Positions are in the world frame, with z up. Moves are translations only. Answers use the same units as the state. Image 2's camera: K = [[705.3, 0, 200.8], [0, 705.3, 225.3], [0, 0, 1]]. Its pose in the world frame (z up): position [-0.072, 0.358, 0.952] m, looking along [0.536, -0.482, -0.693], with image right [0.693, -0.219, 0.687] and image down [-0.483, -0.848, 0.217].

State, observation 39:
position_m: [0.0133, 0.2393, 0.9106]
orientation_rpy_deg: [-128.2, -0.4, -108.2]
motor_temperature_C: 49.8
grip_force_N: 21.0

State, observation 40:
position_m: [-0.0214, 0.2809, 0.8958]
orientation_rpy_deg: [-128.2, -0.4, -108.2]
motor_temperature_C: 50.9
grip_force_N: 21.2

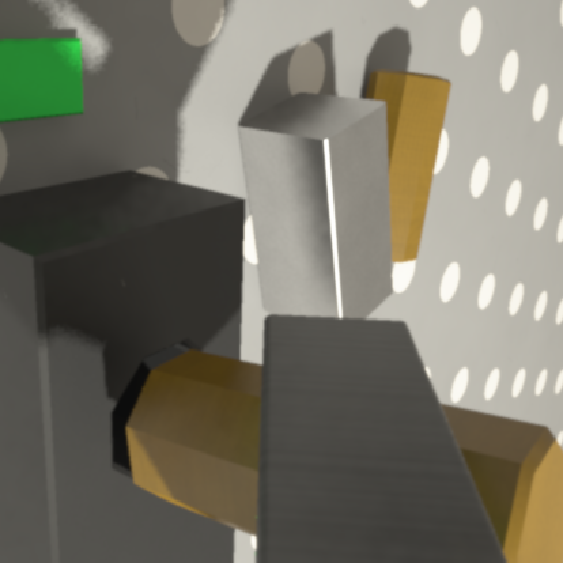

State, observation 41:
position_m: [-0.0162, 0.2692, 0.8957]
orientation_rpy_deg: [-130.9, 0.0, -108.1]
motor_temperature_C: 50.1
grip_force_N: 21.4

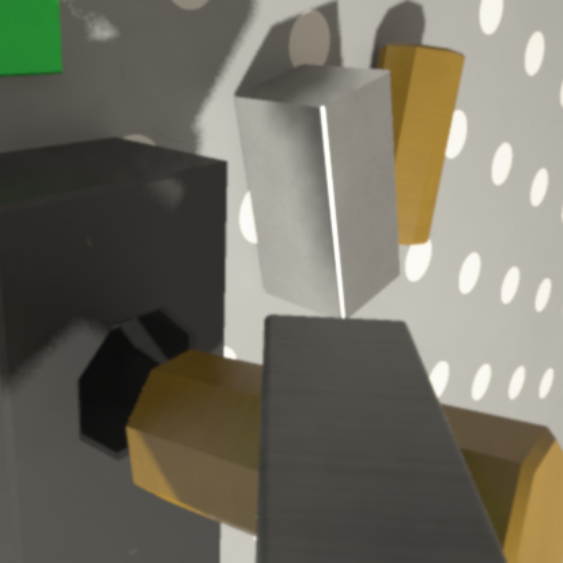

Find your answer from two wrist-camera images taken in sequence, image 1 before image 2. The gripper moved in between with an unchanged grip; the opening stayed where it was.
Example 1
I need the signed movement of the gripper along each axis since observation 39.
[-0.0295, 0.0299, -0.0149]
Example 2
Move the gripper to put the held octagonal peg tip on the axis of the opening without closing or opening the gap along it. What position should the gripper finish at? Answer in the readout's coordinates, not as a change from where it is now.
[-0.0140, 0.2713, 0.8957]
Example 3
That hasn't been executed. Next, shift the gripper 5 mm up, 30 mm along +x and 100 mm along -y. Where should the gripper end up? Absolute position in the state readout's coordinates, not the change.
[0.0138, 0.1692, 0.9007]
